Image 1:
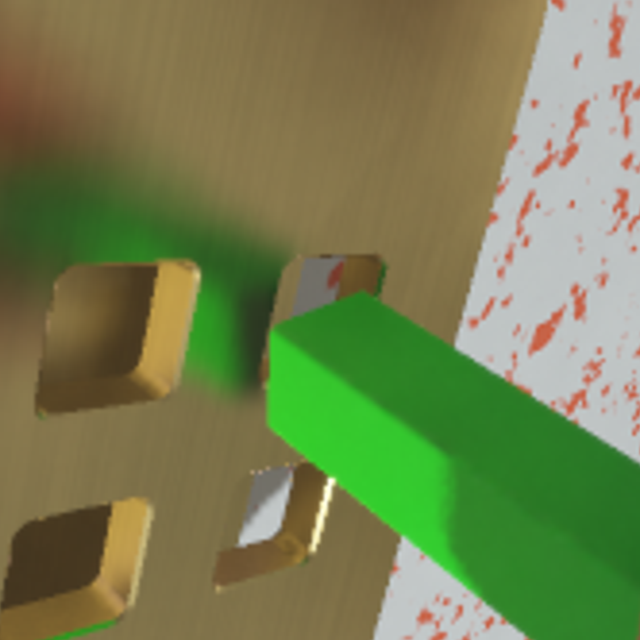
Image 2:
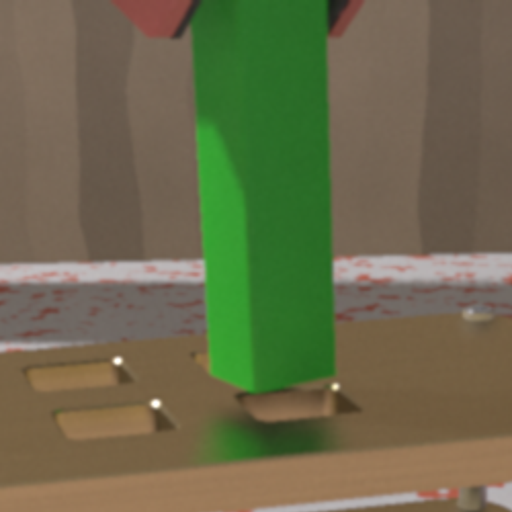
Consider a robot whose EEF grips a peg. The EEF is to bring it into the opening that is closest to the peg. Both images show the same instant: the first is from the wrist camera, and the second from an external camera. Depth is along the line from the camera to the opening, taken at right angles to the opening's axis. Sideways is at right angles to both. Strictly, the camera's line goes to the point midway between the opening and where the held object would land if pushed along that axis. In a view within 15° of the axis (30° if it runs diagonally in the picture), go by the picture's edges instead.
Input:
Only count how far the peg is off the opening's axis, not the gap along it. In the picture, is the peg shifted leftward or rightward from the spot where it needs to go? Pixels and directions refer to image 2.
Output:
It's shifted leftward.
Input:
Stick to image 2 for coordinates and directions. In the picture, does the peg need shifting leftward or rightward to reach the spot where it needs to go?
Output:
It needs shifting rightward.
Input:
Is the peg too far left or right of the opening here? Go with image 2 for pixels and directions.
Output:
left
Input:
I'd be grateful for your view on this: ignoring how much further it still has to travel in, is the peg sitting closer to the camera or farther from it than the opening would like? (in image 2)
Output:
farther
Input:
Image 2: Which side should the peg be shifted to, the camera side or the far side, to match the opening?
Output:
The camera side, 2.1 mm.
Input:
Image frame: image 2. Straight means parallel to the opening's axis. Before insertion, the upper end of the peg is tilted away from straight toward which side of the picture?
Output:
Left
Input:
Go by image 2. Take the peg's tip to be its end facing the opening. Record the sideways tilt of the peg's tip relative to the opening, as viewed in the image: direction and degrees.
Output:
Right, 2°
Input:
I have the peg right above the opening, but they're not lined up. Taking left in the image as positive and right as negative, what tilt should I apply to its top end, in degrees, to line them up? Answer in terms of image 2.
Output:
-2°
